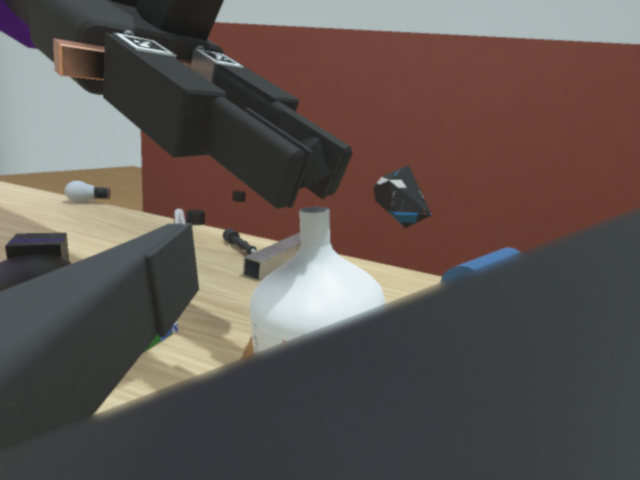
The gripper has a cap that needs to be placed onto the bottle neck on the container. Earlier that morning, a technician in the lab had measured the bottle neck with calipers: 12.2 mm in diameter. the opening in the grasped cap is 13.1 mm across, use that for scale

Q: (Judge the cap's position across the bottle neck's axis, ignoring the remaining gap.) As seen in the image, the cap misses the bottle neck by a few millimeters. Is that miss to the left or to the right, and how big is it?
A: To the left, 1.9 mm
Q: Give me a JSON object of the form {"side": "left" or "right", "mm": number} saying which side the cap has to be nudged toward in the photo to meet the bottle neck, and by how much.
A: {"side": "right", "mm": 1.9}
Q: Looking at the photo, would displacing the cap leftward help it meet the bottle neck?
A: No
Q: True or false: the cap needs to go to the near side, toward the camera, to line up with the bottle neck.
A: False
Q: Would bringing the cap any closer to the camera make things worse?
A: Yes
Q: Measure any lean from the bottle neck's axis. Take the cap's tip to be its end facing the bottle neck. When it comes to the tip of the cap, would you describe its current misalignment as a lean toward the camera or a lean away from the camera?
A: Away
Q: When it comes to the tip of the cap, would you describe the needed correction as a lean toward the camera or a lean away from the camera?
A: Toward
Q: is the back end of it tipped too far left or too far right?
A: left
